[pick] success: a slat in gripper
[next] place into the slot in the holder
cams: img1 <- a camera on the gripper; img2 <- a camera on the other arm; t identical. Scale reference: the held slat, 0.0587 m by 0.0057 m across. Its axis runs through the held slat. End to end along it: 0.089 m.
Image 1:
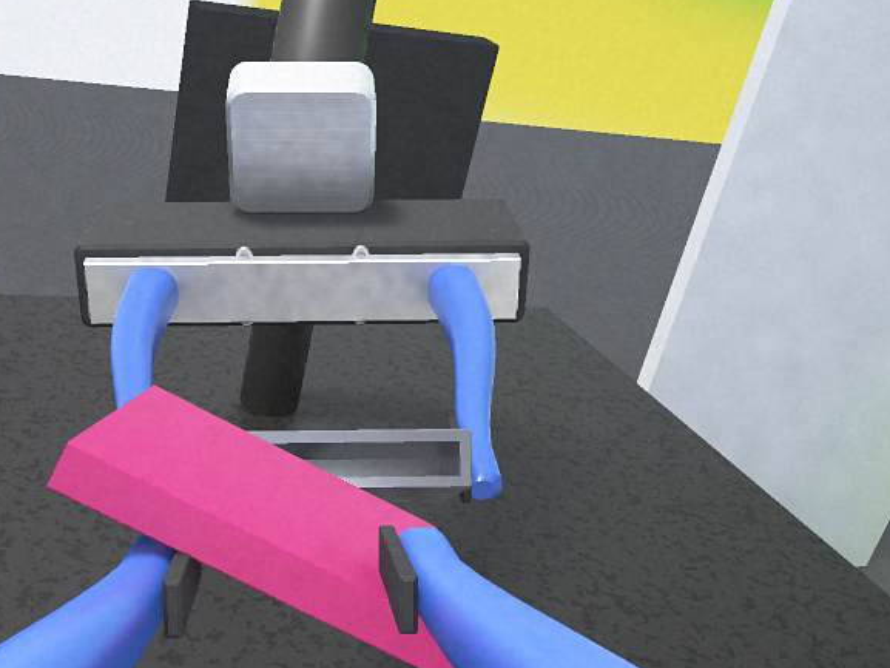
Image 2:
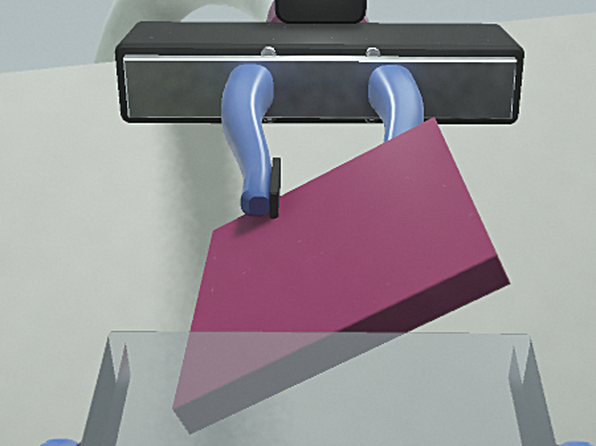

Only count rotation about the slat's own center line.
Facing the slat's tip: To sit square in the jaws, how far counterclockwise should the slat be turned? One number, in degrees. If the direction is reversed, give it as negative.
-28
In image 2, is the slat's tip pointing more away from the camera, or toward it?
toward
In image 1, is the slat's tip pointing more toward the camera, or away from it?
away
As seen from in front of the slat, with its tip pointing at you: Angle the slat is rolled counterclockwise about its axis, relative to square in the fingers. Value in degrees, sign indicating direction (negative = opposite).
+28
